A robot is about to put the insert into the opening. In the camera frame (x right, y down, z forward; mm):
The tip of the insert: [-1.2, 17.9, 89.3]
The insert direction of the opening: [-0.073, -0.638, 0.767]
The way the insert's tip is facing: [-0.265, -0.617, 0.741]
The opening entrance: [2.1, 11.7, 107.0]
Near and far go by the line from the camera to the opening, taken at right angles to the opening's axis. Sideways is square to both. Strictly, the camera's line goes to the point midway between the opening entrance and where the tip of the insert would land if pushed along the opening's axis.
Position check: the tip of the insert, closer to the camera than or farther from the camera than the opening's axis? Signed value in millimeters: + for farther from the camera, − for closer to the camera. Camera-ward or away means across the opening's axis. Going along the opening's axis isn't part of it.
-6.9
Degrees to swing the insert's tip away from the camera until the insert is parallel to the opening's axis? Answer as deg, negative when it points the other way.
1
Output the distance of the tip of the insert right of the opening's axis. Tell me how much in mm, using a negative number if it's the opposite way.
-4.1
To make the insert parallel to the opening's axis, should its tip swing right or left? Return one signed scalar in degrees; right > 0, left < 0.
11
